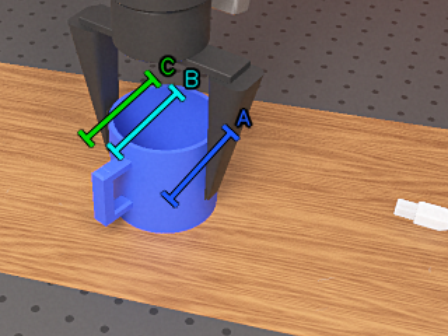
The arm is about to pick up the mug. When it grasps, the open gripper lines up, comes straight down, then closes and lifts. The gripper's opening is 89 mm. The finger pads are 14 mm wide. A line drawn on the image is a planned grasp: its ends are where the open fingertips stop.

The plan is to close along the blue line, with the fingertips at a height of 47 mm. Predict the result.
It slips out as the fingers close.
